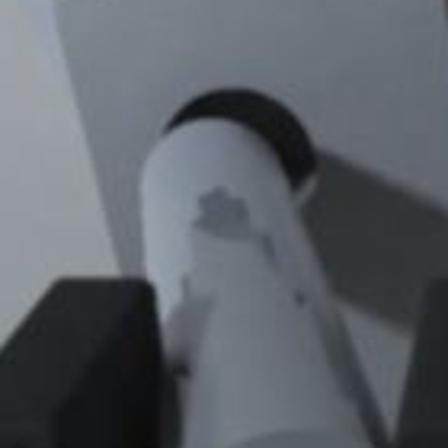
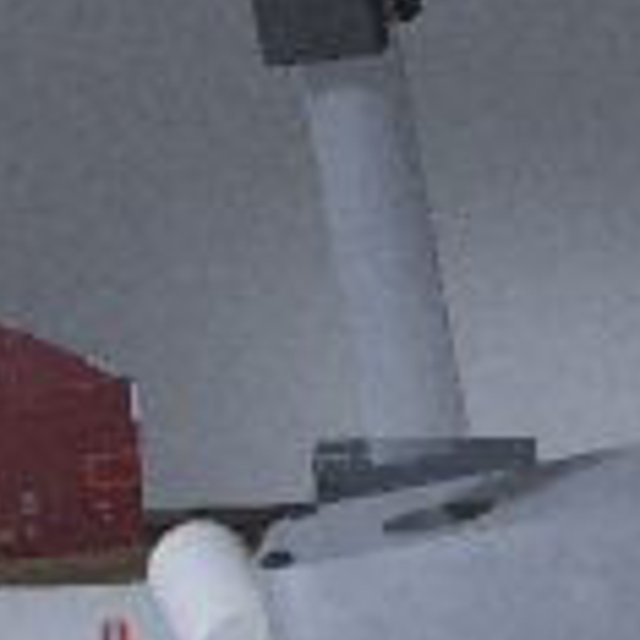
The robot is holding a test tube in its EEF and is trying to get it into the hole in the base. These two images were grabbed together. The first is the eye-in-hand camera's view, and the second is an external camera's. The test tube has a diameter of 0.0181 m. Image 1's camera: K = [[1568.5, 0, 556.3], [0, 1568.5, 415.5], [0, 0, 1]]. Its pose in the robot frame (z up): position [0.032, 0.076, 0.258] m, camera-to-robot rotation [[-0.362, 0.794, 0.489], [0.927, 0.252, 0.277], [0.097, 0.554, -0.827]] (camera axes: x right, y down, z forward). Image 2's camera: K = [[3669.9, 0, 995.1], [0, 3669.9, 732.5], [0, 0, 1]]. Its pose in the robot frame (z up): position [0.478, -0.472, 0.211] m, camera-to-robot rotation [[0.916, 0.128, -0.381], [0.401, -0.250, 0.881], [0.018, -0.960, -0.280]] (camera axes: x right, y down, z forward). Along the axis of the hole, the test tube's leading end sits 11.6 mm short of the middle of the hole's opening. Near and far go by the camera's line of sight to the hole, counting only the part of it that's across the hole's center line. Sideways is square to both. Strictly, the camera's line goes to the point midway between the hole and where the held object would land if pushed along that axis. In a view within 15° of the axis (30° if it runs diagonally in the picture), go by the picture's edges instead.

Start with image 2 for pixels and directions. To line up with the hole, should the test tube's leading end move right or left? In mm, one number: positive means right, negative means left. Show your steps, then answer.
Tip at (422, 457), hole at (438, 516)
Gap along the axis ≈ 11.6 mm
Pushed straight in, it lands at (436, 519)
Its miss has a component of 2.5 px left
Scale that way ≈ 5.54 px/mm
Offset = 2.5 / 5.54 = 0.5 mm
=> 0.5
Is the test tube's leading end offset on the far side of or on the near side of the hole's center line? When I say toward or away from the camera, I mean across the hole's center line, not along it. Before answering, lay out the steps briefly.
Image 2: tip at (422, 457), hole at (438, 516)
Image 1: tip at (213, 187), hole at (238, 165)
Let g be the gap along the axis, d the offset away from image 2's camera, and s the offset to the right in image 2
s ≈ -0.5 mm
In image 2 it looks 11.0 mm out along the axis: 0.98 g + 0.2 d = 11.0
In image 1 it looks -1.6 mm across the axis (right is positive): 0.72 d + 0.69 s = -1.6
Solving: g = 11.6 mm, d = -1.7 mm
=> Near side
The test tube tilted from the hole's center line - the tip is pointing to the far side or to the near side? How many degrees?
Near side, 10 deg
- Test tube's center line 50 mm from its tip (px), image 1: (242, 311)
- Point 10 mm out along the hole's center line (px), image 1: (229, 184)
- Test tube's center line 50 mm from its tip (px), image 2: (373, 182)
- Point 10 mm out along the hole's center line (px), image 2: (426, 464)
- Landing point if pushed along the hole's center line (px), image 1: (224, 166)
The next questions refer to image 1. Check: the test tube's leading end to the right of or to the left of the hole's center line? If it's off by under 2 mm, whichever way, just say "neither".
neither
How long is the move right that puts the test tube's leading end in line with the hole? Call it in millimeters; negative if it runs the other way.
1.6
